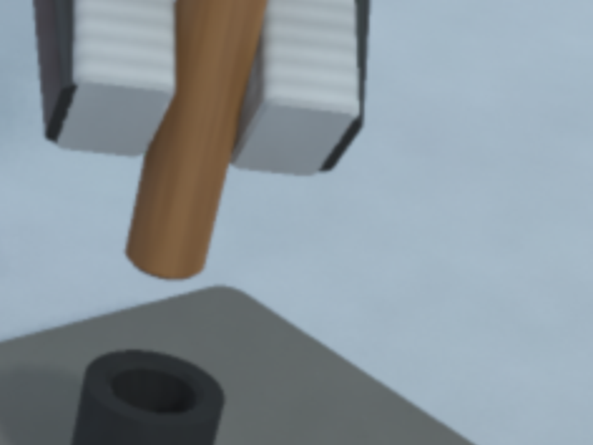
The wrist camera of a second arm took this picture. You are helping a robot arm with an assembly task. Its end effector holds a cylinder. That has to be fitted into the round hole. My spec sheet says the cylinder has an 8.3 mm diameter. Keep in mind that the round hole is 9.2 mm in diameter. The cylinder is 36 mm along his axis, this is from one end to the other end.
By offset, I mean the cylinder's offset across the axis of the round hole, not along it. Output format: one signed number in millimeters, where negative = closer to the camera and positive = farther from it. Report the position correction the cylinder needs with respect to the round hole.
-4.4
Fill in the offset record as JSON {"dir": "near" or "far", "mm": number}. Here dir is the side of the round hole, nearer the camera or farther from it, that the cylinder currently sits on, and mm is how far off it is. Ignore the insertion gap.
{"dir": "far", "mm": 4.4}
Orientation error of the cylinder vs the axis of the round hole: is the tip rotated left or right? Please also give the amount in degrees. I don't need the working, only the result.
0.2° left
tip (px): (163, 263)
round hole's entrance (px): (154, 386)
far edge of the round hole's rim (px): (159, 365)
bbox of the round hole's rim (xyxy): [111, 363, 197, 410]
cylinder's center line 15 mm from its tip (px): (194, 124)
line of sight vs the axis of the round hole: 60.4°
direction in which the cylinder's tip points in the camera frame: [-0.17, 0.78, 0.60]
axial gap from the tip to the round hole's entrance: 11.7 mm
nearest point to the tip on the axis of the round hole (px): (176, 286)
